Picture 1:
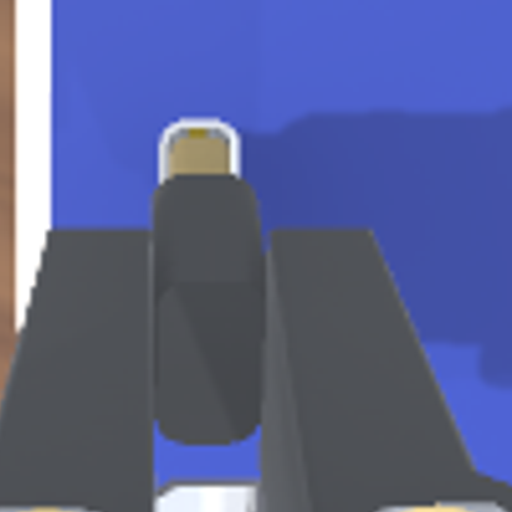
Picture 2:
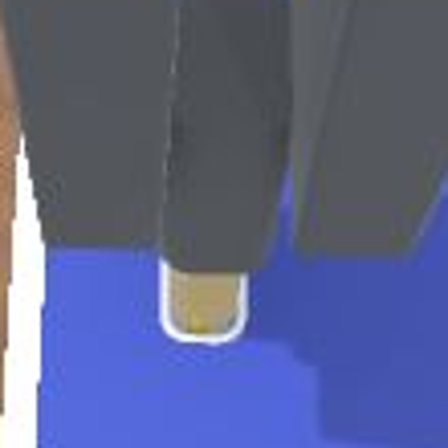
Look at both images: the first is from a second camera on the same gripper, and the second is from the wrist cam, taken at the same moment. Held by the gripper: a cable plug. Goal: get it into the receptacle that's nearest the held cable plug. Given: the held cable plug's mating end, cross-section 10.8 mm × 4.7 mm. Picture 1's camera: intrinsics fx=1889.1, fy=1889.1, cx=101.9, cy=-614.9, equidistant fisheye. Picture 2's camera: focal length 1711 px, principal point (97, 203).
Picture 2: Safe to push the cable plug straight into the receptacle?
Yes. It's lined up and straight, so push it straight in.
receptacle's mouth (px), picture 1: (198, 190)
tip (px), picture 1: (198, 198)
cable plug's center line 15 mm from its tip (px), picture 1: (204, 278)
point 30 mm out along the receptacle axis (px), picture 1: (210, 364)
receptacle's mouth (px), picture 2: (203, 266)
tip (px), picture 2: (204, 257)
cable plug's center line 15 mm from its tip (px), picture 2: (217, 156)
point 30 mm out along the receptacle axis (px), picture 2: (231, 43)
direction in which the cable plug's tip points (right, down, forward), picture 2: [0.00, 0.47, 0.88]
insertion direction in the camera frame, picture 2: [0.00, 0.47, 0.88]
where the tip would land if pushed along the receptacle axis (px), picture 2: (203, 266)
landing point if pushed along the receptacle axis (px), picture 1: (198, 190)
